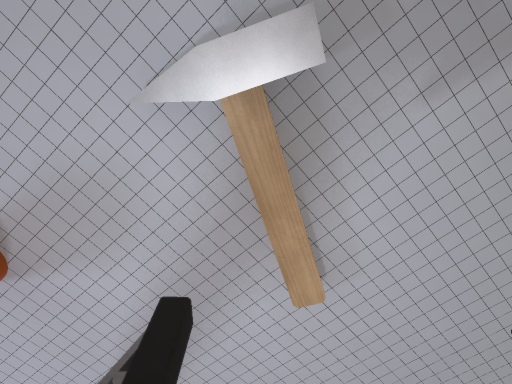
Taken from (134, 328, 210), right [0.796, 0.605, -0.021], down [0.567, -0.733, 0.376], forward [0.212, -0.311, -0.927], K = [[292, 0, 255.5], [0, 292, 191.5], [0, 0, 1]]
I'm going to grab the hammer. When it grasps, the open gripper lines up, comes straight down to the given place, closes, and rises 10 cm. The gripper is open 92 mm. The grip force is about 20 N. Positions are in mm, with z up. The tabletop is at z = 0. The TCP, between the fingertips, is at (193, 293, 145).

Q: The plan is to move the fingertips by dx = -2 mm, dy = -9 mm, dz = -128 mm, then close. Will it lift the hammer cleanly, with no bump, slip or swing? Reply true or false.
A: false
